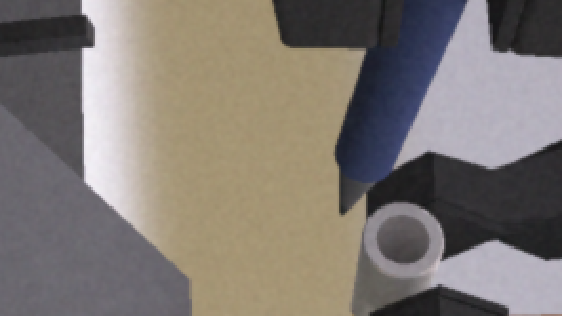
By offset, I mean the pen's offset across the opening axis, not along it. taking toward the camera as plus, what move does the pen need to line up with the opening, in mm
-2.8 mm
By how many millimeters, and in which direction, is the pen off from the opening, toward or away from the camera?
2.8 mm toward the camera
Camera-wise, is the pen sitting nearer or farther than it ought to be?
nearer
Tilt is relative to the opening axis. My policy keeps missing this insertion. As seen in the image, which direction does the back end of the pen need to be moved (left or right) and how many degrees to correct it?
Left, 6 degrees
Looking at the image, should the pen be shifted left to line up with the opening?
No
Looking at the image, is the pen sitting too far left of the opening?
Yes
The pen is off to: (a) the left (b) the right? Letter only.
a
